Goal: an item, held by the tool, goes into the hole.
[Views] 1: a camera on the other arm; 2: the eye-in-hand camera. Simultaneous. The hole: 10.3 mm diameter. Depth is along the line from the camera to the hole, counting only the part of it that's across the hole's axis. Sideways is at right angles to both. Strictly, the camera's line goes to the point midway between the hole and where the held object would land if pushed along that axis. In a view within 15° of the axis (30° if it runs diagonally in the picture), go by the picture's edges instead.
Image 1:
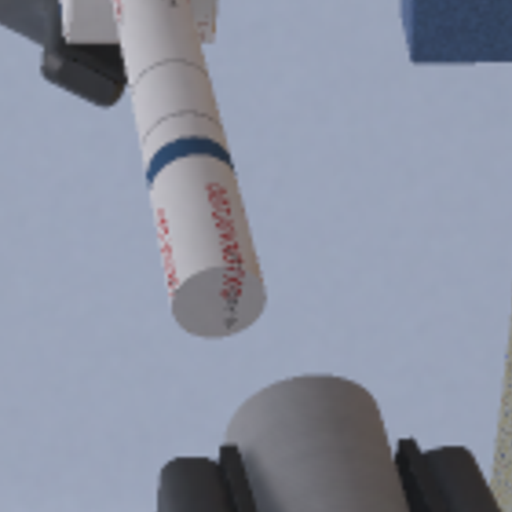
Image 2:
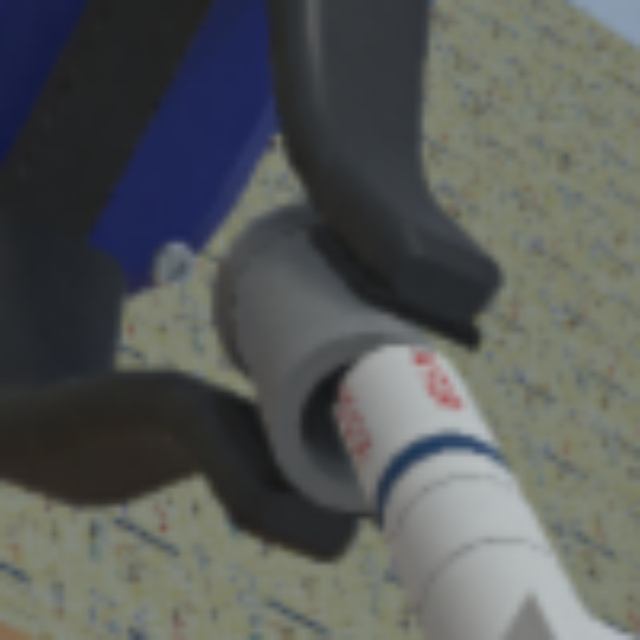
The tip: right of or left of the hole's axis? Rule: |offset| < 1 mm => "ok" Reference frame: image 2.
Right
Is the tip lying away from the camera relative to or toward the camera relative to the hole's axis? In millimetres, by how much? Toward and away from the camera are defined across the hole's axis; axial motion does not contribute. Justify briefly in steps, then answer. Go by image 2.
Image 2: tip at (401,406), hole at (364,423)
Image 1: tip at (219,302), hole at (303,432)
Let g be the gap along the axis, d the offset away from image 2's camera, and s the offset to the right in image 2
s ≈ 3.0 mm
In image 2 it looks -0.1 mm out along the axis: 0.38 g + 0.93 d - 0.02 s = -0.1
In image 1 it looks 14.1 mm out along the axis: 0.74 g - 0.63 d - 0.23 s = 14.1
Solving: g = 14.8 mm, d = -6.1 mm
Answer: Toward, 6.1 mm
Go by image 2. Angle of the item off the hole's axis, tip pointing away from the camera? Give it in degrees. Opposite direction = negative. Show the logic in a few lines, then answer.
If it were straight, the item would be seen about 22° from end-on
It's seen about 22° from end-on
Its rear end leans 22 - 22 = 0°
Answer: 0
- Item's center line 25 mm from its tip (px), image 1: (185,150)
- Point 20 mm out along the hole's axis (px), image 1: (267,289)
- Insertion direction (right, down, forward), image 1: [0.02, 0.62, -0.78]
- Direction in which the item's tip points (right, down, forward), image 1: [0.02, 0.62, -0.78]
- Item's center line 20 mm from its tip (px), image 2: (450,511)
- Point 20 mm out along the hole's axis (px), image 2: (407,522)
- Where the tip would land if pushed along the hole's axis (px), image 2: (369,339)
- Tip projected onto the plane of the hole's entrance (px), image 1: (242,411)
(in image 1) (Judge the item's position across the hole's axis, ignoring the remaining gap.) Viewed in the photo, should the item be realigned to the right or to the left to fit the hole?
Right
